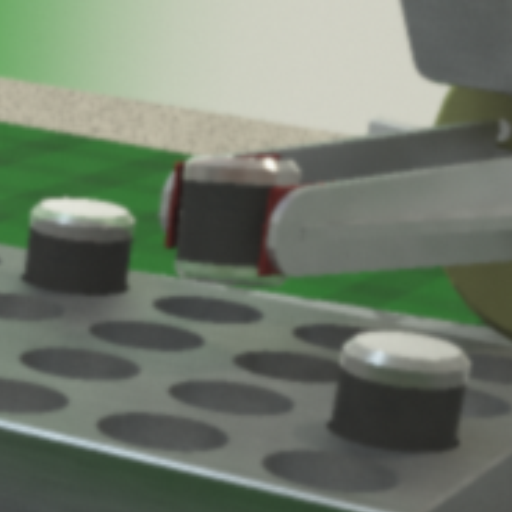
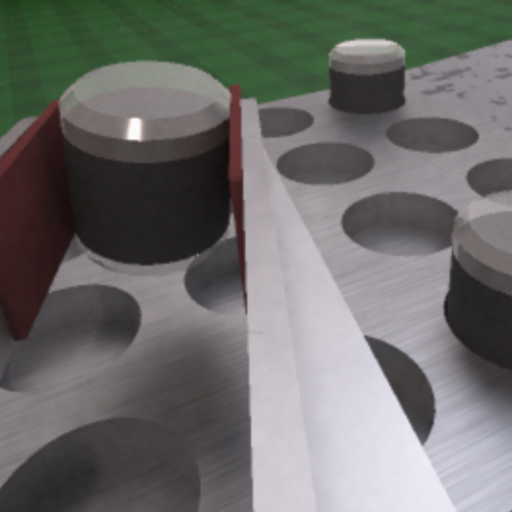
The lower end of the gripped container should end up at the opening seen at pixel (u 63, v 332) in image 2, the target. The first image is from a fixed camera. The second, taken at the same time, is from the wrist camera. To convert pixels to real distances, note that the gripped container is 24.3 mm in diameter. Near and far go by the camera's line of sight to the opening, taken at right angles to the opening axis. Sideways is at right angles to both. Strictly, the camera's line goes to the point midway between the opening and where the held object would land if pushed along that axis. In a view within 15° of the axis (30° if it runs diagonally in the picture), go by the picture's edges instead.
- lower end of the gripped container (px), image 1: (230,282)
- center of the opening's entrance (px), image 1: (293,366)
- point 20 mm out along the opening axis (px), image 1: (307,275)
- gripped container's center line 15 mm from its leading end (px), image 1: (238,212)
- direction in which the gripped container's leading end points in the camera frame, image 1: [-0.06, 0.98, 0.20]
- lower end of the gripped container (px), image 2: (155,235)
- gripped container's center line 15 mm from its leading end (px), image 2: (152,157)
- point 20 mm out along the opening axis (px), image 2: (33,232)
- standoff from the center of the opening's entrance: 14.8 mm
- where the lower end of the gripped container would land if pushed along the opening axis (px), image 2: (169,305)
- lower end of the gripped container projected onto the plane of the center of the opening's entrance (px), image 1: (221,348)
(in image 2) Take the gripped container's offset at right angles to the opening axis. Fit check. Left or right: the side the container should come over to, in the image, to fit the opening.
Left
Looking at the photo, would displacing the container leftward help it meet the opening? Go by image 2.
Yes
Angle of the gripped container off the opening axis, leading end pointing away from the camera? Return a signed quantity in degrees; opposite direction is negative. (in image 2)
8
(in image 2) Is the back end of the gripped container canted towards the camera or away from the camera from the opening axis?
towards
